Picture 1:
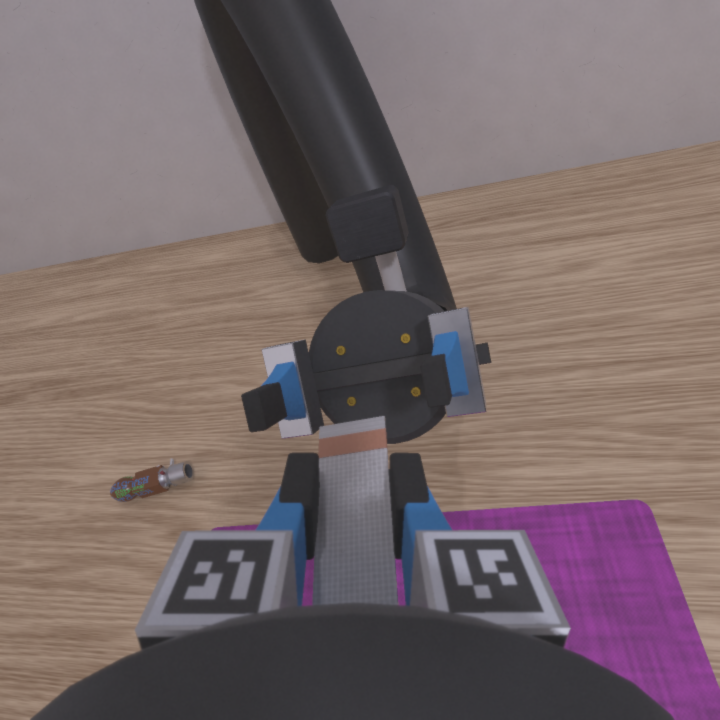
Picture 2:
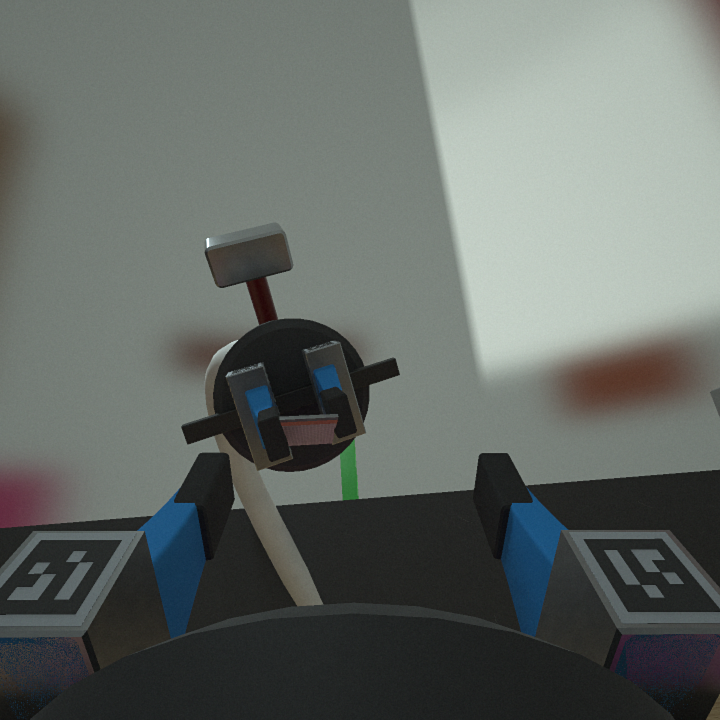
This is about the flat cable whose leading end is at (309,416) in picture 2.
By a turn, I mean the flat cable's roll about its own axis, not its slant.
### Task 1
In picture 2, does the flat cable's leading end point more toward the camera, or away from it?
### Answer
toward

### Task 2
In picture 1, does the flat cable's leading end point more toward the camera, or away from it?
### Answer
away

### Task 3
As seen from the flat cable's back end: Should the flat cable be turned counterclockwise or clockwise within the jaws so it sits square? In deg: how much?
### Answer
16° clockwise
